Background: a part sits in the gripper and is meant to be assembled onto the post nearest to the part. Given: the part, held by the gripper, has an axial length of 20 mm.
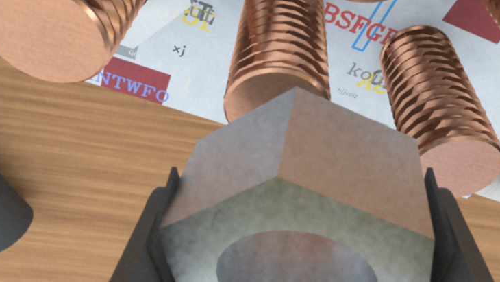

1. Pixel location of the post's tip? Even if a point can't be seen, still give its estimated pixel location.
[277, 112]
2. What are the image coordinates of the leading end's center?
[308, 184]
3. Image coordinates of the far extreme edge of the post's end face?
[277, 147]
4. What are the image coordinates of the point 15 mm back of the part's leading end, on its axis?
[299, 252]
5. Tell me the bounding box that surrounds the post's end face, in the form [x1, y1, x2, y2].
[226, 72, 327, 147]
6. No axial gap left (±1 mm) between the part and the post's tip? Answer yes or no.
no
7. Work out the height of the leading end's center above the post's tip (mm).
16.3 mm
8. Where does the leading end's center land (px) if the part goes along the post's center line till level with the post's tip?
[307, 123]
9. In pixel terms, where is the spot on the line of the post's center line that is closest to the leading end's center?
[273, 173]
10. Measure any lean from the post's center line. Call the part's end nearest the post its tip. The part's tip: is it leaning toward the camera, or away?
away
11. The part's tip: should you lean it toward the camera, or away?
toward
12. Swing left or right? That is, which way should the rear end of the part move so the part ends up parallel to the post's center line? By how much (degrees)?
right, 6.3°
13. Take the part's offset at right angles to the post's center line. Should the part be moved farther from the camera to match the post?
No
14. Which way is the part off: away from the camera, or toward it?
away
